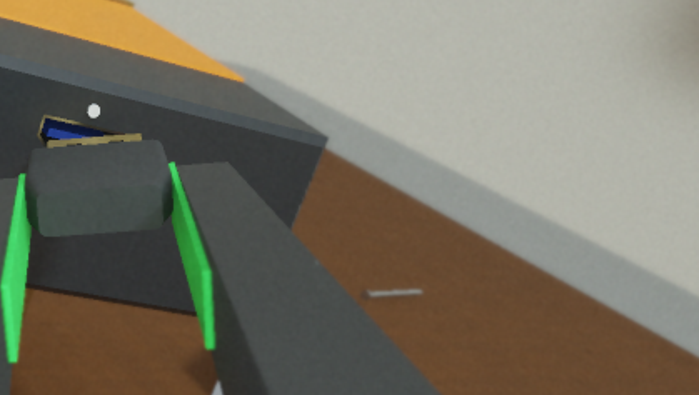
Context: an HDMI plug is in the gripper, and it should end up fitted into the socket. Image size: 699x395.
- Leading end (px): (95, 150)
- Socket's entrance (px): (82, 141)
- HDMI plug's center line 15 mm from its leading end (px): (97, 178)
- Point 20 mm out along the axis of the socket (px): (130, 191)
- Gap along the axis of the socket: 3.6 mm
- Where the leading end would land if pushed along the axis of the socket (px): (87, 142)
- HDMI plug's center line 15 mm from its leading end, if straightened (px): (131, 188)
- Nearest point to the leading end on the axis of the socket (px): (90, 149)

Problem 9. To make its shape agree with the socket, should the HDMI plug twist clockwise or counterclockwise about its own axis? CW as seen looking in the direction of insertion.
Clockwise

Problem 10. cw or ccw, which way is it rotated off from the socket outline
ccw

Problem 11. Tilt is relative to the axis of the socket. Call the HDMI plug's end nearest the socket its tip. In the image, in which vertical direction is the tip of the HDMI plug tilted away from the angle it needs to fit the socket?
Down

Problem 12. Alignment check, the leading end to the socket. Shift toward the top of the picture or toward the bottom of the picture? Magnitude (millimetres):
0.3 mm up
